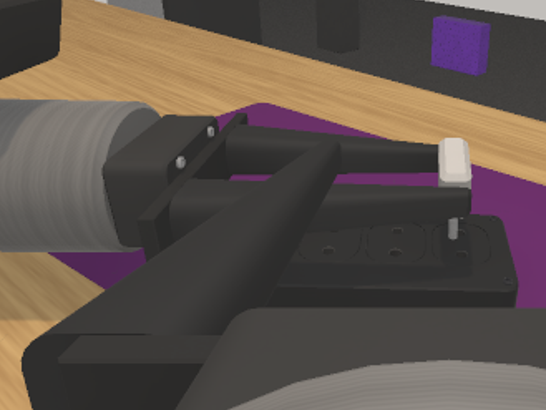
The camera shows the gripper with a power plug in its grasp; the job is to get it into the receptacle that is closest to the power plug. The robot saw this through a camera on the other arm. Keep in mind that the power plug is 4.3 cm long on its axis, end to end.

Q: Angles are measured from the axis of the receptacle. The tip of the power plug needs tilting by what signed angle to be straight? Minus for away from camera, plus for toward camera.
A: +10°
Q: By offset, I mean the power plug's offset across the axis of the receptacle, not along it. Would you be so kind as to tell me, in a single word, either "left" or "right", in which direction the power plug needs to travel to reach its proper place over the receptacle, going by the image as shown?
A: right
